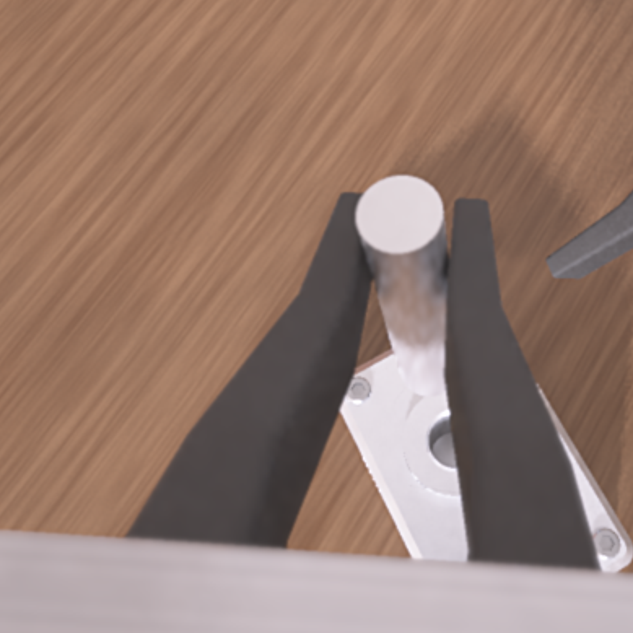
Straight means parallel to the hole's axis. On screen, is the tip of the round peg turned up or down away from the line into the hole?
down

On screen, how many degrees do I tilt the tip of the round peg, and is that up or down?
5°, up

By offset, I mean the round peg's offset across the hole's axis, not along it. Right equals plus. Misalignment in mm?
-4 mm

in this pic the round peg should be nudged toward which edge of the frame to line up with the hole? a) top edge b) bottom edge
b

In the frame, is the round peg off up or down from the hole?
up

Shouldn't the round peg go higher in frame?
No

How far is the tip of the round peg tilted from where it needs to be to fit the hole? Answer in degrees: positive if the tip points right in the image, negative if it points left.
+3°
